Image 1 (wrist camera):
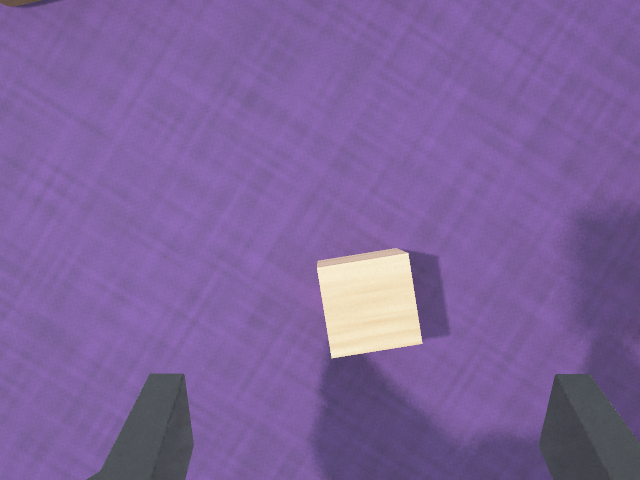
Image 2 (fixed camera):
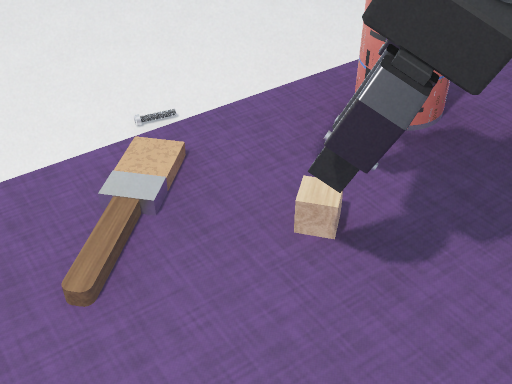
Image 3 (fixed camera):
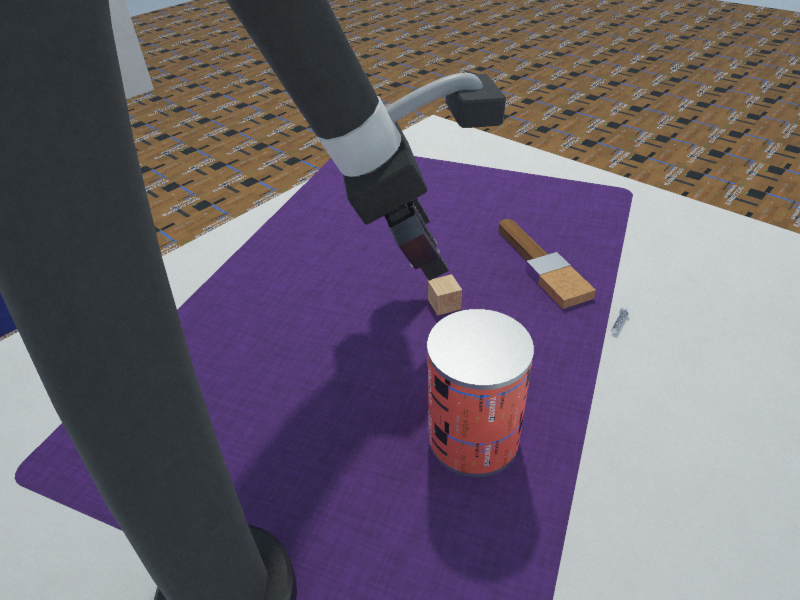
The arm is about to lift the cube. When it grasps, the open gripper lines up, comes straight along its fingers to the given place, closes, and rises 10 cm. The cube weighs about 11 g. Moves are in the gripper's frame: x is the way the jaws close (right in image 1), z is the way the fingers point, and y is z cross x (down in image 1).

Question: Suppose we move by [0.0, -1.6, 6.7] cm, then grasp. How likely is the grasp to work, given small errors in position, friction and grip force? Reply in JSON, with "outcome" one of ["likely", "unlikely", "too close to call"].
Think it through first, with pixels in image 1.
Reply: Open fingertips: [227, 211] and [478, 211]
Their height above the table: 1.9 cm
Way in: clear.
The fingers overlap it by 1.3 cm from their tips.
They only catch its edge, so the first finger pushes it aside.
Answer: {"outcome": "unlikely"}
